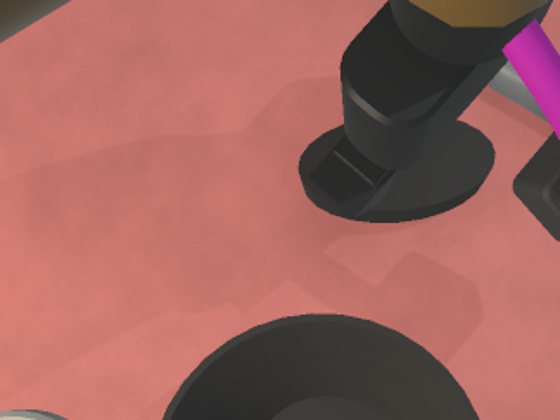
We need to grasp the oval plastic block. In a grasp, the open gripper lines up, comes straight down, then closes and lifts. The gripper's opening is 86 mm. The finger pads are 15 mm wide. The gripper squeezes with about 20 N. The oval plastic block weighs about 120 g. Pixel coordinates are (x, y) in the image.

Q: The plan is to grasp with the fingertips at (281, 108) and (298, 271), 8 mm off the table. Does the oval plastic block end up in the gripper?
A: No
